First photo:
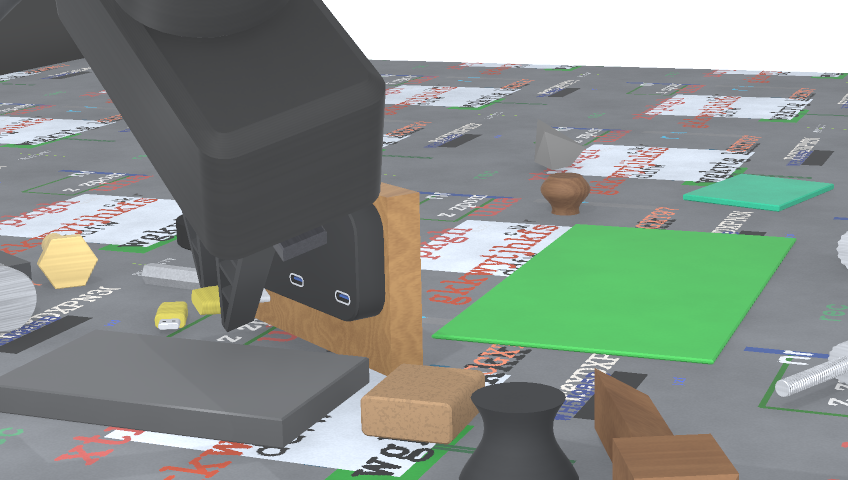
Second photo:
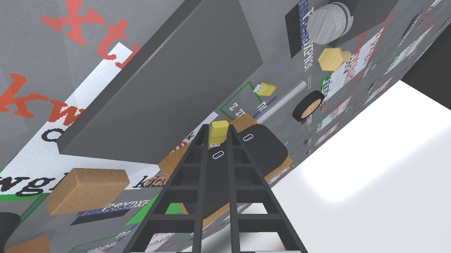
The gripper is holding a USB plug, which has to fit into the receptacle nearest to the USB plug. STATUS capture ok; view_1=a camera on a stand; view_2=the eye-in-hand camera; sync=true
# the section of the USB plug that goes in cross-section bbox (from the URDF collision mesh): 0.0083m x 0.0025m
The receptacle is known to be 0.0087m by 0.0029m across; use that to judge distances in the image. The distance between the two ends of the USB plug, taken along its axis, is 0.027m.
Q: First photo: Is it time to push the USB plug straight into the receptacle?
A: No. Swing the USB plug's back end 4° toward the bottom of the picture and 6° to the near side, pivoting on its tip. Roll it 18° counterclockwise, as seen from its back end. Shift the USB plug 3 mm toward the top of the picture and 1 mm to the far side. Then slide it straight in.
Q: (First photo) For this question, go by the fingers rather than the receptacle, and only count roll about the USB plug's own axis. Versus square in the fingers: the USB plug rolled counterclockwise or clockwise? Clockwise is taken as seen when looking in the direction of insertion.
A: Counterclockwise
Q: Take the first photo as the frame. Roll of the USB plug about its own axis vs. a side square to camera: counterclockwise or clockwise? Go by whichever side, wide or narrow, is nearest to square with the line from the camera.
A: Clockwise
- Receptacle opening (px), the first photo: (296, 279)
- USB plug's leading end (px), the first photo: (266, 293)
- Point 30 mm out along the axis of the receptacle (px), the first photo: (224, 293)
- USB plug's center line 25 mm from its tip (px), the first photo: (201, 301)
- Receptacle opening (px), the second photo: (218, 154)
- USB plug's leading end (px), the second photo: (214, 145)
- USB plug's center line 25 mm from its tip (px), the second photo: (220, 125)
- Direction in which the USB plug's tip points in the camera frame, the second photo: [-0.18, 0.61, 0.77]
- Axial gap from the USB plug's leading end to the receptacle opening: 14 mm
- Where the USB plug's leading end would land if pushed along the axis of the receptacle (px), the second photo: (214, 154)
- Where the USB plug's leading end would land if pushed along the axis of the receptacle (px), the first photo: (300, 287)
